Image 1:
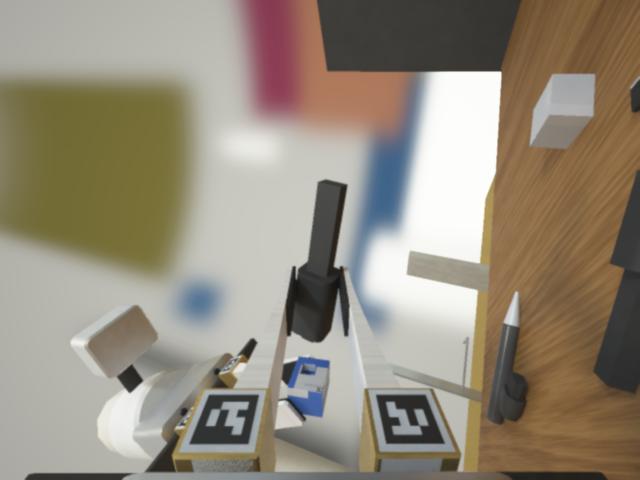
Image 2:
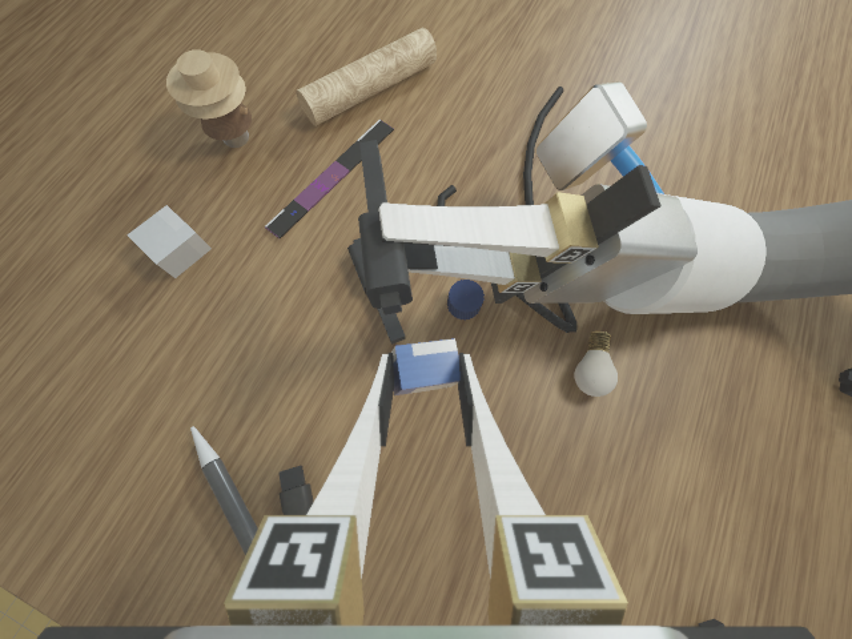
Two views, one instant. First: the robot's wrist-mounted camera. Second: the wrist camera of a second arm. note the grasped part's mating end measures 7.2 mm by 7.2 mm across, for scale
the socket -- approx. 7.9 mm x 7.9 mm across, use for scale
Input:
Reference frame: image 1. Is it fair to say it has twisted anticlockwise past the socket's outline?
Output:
No
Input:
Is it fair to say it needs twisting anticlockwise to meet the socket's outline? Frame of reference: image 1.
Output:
Yes
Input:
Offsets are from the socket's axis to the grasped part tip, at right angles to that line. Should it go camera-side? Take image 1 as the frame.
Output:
Yes.
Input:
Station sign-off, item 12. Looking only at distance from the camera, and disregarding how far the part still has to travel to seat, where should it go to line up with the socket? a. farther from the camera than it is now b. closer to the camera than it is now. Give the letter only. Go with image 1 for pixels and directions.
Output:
b
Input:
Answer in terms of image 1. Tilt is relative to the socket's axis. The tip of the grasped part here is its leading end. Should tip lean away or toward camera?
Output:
toward
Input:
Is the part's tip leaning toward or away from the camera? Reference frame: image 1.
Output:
It's leaning away from the camera.
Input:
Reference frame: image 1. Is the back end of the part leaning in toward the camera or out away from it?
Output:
toward
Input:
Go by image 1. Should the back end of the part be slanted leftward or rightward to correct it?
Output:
It should be slanted leftward.
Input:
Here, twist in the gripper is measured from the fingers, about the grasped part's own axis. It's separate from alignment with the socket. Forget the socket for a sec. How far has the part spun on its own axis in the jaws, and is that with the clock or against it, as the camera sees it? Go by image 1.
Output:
27 degrees with the clock
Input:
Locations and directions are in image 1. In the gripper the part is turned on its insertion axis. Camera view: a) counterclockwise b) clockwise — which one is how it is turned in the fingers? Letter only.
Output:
b
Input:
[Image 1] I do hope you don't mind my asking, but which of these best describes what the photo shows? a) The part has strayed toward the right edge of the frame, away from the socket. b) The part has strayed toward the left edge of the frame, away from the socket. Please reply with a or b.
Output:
a
